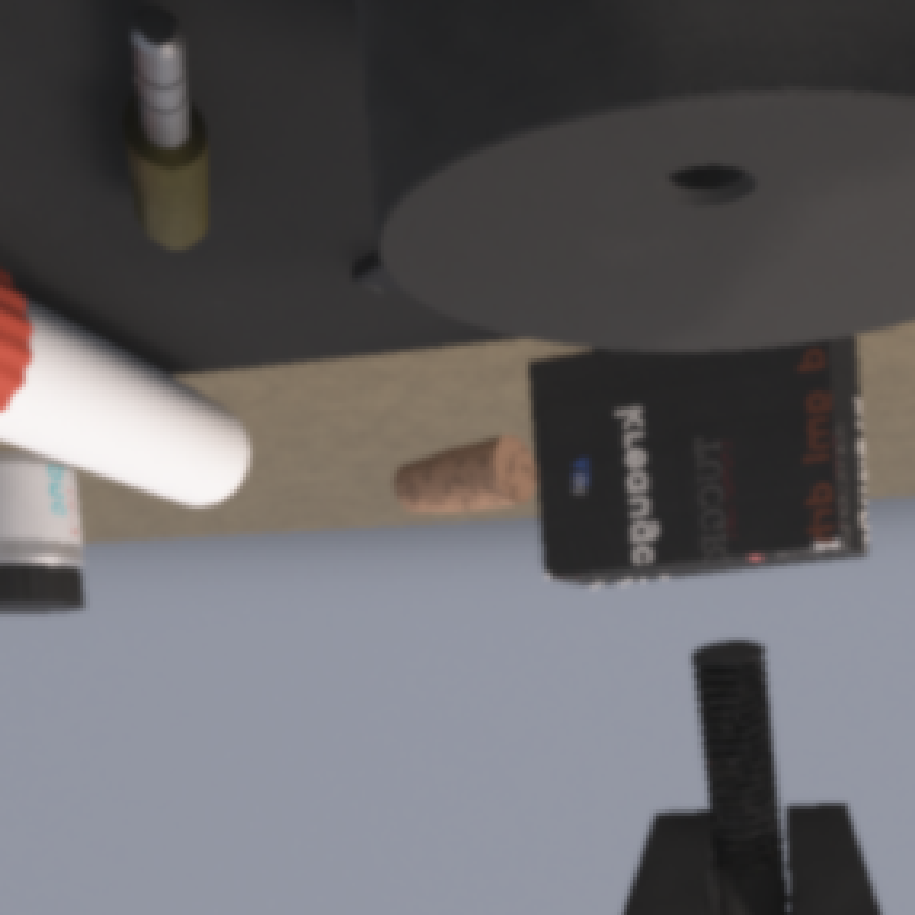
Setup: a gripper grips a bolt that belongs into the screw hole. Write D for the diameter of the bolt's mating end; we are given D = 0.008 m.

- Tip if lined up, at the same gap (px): (737, 656)
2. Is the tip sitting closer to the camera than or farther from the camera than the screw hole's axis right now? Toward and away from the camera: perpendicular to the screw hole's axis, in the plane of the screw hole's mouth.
Closer
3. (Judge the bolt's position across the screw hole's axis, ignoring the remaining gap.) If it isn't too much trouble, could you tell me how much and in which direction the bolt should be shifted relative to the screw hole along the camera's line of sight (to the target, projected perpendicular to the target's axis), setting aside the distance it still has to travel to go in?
13.6 mm away from the camera
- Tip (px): (727, 650)
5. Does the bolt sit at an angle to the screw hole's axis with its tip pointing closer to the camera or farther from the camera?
Closer
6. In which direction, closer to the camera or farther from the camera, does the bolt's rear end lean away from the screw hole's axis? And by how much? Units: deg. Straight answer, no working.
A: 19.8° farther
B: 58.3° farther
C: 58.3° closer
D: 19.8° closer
A
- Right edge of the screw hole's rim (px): (745, 183)
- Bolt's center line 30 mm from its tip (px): (754, 905)
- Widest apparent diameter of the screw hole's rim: 77 px
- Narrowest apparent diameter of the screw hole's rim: 30 px
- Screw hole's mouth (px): (706, 186)
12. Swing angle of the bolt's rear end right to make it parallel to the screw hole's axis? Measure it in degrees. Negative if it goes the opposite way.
-2.0
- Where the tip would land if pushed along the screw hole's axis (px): (693, 133)
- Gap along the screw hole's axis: 51.7 mm
